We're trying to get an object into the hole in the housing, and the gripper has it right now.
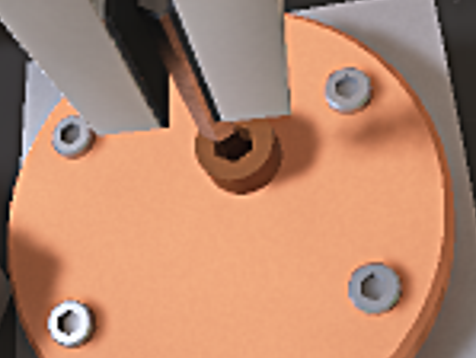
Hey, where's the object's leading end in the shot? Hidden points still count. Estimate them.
[218, 125]
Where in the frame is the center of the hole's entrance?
[233, 141]
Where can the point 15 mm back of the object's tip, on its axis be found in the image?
[195, 73]
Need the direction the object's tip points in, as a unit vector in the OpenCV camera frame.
[0.05, 0.42, 0.91]
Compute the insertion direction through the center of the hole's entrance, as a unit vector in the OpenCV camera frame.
[0.17, 0.46, 0.87]
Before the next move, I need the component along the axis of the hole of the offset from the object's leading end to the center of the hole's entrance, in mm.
10
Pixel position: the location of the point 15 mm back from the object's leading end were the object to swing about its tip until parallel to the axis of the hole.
[179, 68]
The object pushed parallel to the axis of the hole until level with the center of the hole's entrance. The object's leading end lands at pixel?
[238, 154]
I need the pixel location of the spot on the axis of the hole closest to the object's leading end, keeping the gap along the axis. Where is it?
[213, 111]
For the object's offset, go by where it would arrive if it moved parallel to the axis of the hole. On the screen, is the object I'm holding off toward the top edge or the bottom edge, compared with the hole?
bottom
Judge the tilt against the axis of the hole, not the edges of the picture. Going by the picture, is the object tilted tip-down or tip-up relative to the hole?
tip-up
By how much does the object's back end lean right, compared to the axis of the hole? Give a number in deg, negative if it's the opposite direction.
+7
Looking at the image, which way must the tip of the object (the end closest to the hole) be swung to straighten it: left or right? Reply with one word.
right
